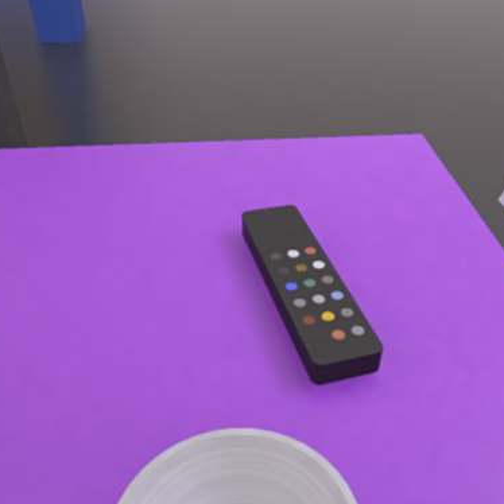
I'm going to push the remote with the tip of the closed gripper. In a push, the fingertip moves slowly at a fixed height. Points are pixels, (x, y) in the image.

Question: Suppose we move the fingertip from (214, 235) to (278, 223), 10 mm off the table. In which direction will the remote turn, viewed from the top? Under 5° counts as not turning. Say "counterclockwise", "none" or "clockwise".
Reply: clockwise
